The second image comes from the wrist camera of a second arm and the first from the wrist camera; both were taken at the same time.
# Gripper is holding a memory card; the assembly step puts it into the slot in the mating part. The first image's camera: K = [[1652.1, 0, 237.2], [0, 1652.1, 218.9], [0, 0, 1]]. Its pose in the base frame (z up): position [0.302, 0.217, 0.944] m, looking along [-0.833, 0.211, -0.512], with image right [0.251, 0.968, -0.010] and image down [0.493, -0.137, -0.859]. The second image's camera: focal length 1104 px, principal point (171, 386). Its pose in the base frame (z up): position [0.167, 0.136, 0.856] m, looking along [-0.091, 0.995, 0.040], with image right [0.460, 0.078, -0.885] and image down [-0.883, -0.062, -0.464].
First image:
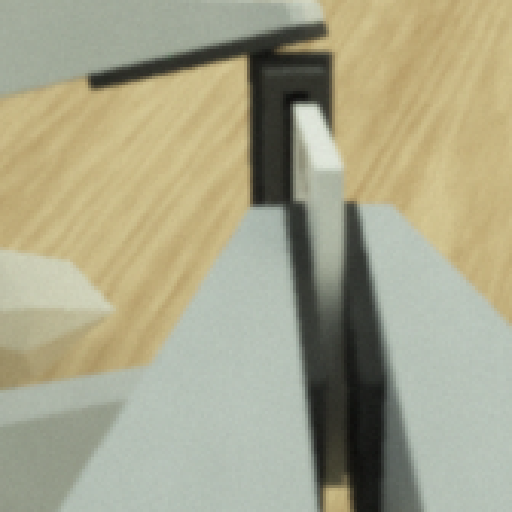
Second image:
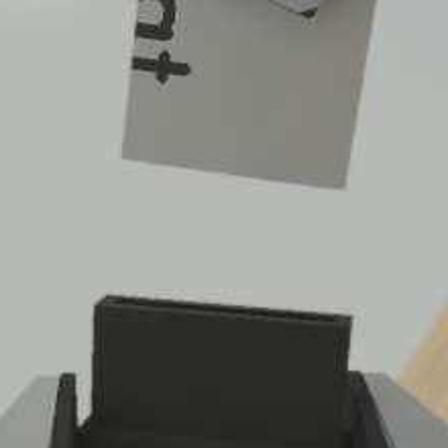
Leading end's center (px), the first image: (306, 235)
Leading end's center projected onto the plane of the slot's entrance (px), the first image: (299, 214)
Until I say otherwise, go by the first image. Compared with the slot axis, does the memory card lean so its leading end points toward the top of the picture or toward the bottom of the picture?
Up
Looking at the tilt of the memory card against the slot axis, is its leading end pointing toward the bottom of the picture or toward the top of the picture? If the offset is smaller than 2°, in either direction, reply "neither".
Up
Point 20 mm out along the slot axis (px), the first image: (308, 244)
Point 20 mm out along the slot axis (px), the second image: (235, 124)
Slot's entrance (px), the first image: (298, 214)
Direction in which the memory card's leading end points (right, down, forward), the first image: [-0.01, -0.21, 0.98]
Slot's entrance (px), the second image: (223, 310)
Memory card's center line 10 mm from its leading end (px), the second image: (245, 77)
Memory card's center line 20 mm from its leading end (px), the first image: (320, 290)
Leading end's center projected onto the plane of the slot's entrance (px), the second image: (223, 310)
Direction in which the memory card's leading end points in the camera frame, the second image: [-0.12, 0.95, 0.29]
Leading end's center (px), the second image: (232, 174)
